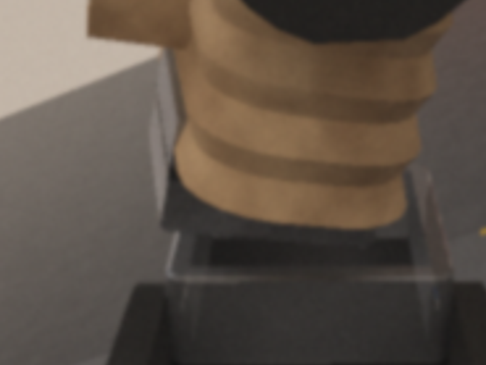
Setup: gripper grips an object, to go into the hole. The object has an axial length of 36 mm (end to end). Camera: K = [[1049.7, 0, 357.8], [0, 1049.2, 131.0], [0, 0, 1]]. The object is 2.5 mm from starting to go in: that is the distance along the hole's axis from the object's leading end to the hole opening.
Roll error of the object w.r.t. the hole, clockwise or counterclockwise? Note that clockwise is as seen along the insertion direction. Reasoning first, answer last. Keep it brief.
Across its leading end, its midline runs from (157, 184) to (344, 201)
Matched to the hole, that would run from (158, 176) to (346, 209)
So it's rolled about 11° counterclockwise
Answer: Counterclockwise
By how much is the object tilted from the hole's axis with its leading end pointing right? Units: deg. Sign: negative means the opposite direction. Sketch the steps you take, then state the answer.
Leading end at (253, 193)
10 mm back along its center line: (270, 108)
If it were straight, that would be at (251, 106)
The difference has a component of 18.7 px right
At about 9.59 px/mm, that's 18.7 / 9.59 = 1.9 mm
Its tail end leans asin(1.9 / 10) = 11° that way, so its leading end points left
Answer: -11
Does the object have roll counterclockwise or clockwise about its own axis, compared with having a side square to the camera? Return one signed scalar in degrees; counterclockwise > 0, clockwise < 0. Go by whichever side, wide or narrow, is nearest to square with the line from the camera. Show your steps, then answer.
Across its leading end, its midline runs from (157, 184) to (344, 201)
Square to the camera, that would run from (159, 175) to (346, 211)
So it's rolled about 13° counterclockwise
Answer: 13
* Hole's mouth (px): (311, 212)
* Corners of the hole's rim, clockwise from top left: (210, 168), (410, 168), (431, 265), (189, 266)
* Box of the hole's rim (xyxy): [189, 168, 431, 266]
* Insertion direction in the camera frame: [-0.02, 0.93, 0.37]
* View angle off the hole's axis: 64°
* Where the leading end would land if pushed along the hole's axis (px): (253, 214)
